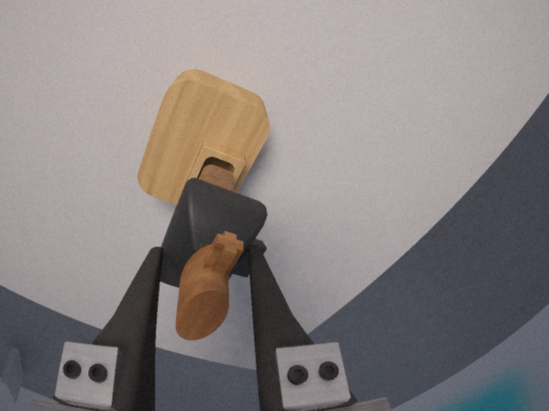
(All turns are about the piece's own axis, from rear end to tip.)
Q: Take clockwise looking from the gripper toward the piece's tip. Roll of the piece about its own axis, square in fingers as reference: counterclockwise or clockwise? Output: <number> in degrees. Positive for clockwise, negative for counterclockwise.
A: 24.3

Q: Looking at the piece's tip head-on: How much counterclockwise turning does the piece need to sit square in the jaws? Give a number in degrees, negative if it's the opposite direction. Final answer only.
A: -24.3

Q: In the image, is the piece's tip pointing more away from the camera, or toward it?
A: away
